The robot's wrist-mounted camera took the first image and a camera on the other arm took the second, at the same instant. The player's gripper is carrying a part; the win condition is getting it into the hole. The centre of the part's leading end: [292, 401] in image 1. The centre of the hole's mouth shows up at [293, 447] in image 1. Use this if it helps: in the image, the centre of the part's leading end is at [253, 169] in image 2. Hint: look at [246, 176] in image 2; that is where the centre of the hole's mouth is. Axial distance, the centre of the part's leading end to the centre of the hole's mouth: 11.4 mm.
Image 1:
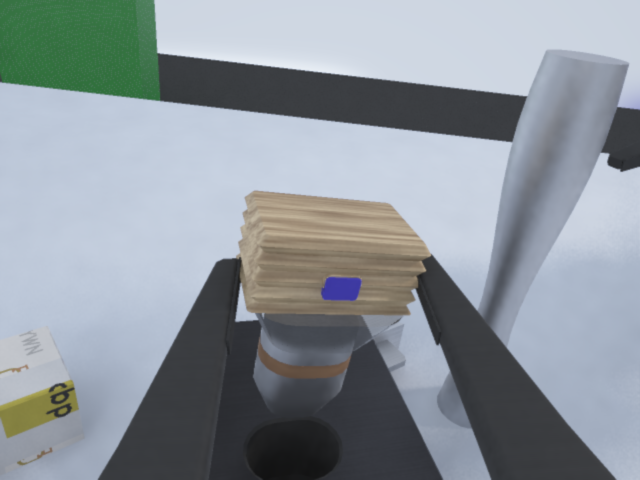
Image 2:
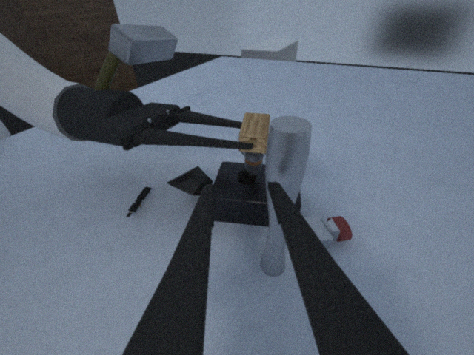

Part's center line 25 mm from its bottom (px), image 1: [308, 336]
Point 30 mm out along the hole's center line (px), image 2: [246, 156]
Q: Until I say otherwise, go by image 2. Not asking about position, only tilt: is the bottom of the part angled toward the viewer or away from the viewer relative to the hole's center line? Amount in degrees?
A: 6° away
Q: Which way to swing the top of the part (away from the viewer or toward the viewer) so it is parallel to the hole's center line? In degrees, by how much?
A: 6° away
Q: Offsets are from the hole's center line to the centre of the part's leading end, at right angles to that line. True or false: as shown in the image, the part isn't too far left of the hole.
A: True
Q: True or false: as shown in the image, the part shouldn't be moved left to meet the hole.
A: False
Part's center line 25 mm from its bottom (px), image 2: [254, 153]
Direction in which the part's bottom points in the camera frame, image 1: [-0.20, 0.88, 0.44]
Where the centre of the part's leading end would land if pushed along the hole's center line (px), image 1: [290, 427]
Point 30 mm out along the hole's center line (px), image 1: [301, 375]
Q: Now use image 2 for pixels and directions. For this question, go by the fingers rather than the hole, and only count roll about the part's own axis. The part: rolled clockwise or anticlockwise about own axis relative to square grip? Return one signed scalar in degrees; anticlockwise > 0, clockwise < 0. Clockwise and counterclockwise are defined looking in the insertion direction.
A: 11
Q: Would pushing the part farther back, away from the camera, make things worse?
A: No
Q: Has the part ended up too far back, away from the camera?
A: No
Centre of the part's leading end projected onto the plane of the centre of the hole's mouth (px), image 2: [253, 177]
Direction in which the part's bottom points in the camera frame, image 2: [0.01, 0.71, 0.70]
